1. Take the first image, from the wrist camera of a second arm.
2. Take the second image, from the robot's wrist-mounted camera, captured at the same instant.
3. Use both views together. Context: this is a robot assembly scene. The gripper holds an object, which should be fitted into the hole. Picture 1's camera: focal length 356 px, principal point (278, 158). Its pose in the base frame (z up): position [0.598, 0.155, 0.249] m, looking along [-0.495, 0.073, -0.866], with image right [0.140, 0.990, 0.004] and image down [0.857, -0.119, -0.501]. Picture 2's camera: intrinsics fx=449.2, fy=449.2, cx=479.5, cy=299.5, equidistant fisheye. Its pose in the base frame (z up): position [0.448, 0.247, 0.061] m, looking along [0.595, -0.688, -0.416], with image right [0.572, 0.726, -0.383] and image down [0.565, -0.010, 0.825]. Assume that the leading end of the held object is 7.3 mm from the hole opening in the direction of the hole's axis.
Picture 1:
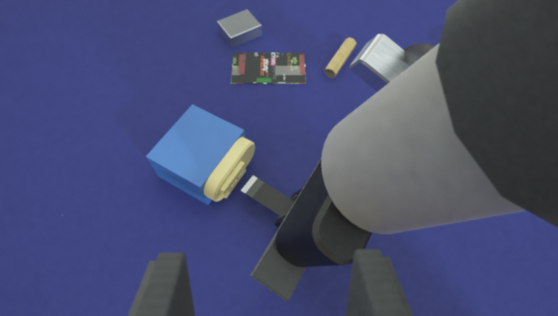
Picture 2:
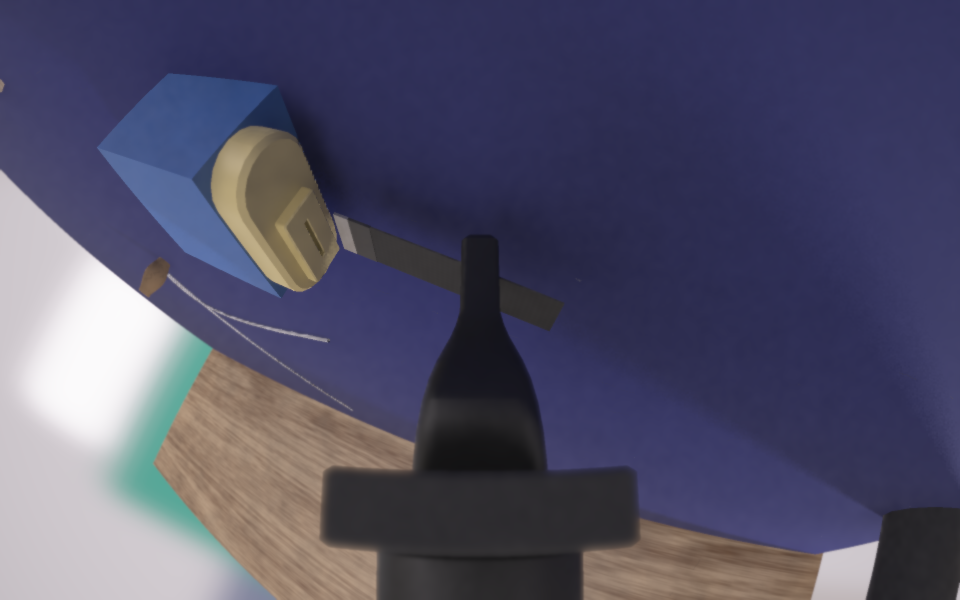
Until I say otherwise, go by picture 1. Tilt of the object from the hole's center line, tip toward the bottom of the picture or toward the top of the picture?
Up
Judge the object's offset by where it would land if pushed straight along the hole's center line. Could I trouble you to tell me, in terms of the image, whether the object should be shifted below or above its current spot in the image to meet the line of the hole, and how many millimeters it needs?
Below, 2.5 mm
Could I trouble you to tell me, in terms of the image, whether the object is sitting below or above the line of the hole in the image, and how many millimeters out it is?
Above, 2.5 mm
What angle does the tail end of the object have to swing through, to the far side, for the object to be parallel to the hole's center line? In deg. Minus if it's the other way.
1.4
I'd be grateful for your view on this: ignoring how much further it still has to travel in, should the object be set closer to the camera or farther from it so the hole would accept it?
closer
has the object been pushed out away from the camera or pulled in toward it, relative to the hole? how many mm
pushed out away from the camera, 3.7 mm
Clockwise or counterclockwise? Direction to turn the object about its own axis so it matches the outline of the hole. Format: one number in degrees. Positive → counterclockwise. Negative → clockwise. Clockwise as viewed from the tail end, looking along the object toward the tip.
1.4
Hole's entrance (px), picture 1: (235, 180)
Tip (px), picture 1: (247, 183)
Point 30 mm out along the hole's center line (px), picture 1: (271, 200)
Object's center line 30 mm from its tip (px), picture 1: (281, 204)
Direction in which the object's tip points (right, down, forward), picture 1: [-0.83, -0.49, 0.28]
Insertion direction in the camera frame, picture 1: [-0.86, -0.44, 0.25]
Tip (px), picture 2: (339, 231)
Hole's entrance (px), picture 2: (315, 239)
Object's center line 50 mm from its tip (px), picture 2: (530, 307)
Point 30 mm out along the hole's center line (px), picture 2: (417, 277)
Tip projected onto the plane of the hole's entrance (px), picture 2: (316, 223)
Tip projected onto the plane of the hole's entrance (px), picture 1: (238, 178)
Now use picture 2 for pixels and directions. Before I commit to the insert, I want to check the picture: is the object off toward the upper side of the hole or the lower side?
It's off toward the upper side in the picture.
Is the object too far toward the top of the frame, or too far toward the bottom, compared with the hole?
Too far toward the top
